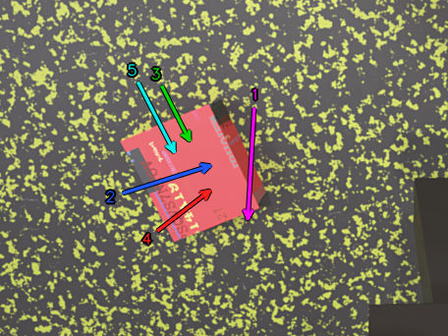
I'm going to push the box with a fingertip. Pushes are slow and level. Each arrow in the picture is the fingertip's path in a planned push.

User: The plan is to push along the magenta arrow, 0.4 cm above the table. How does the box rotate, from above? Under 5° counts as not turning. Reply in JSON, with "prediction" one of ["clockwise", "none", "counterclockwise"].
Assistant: {"prediction": "clockwise"}
